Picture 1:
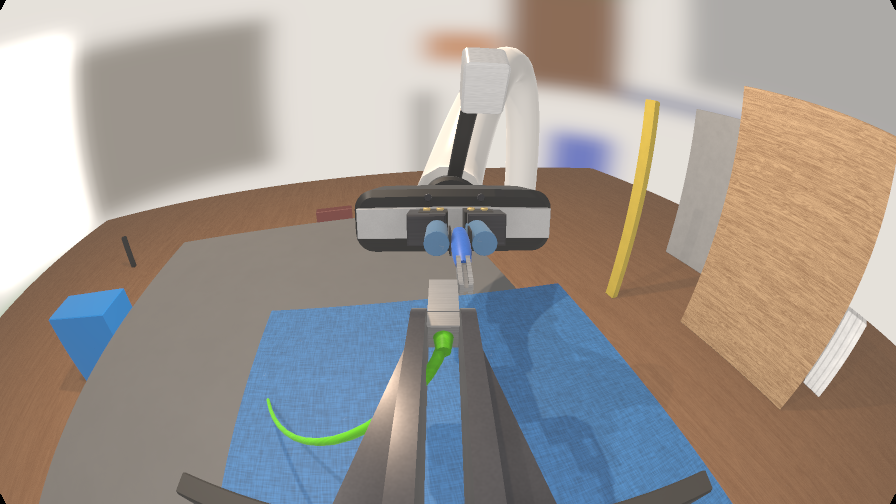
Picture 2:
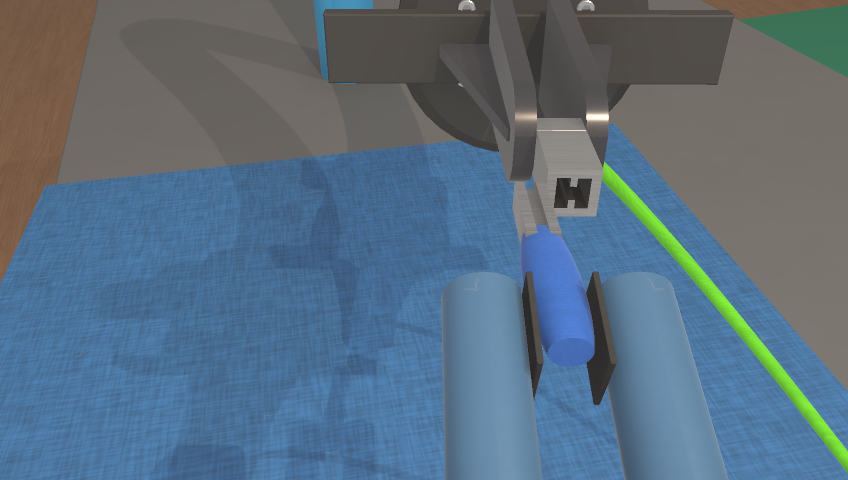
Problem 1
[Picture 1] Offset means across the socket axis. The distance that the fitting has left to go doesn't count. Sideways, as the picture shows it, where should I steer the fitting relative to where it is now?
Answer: Further left
